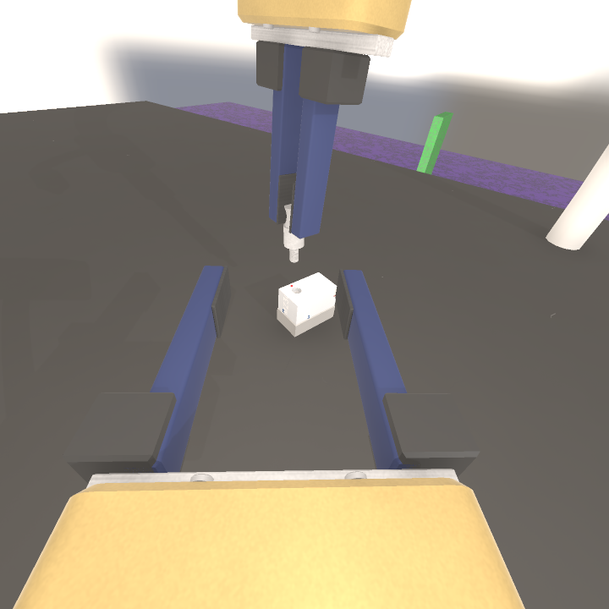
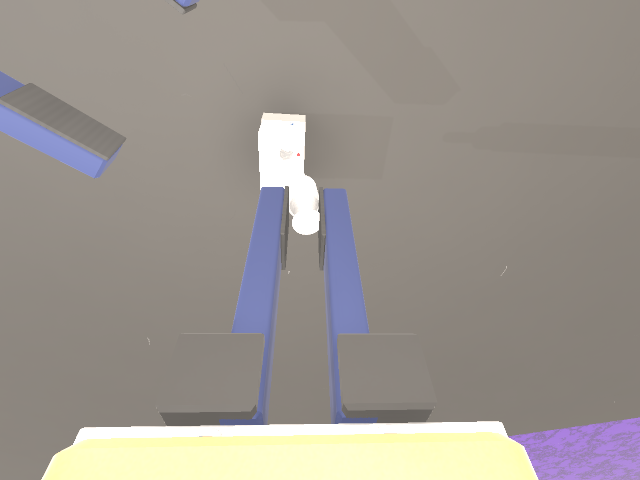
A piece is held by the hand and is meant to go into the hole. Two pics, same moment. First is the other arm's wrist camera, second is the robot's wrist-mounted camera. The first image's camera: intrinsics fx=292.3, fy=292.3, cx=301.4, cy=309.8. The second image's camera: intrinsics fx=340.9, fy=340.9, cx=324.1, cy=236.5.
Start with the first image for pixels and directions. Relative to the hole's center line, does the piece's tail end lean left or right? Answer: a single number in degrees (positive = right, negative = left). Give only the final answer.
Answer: -4.3
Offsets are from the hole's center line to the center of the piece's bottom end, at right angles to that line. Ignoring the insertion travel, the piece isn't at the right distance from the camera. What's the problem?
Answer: It's too far from the camera.
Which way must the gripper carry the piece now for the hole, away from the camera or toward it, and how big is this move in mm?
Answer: Toward the camera, 6.4 mm.
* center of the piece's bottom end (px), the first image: [294, 260]
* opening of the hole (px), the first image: [296, 290]
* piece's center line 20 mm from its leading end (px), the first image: [293, 235]
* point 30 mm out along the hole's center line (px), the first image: [299, 258]
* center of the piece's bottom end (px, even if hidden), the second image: [298, 176]
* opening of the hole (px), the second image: [286, 154]
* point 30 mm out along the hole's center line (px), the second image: [283, 179]
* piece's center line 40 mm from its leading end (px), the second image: [307, 221]
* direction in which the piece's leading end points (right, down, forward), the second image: [-0.15, -0.60, 0.79]
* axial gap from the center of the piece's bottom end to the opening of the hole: 23.6 mm
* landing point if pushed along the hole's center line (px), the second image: [299, 156]
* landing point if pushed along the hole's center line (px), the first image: [292, 285]
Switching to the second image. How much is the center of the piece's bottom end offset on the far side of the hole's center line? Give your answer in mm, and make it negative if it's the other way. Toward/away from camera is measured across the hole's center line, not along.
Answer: 0.8
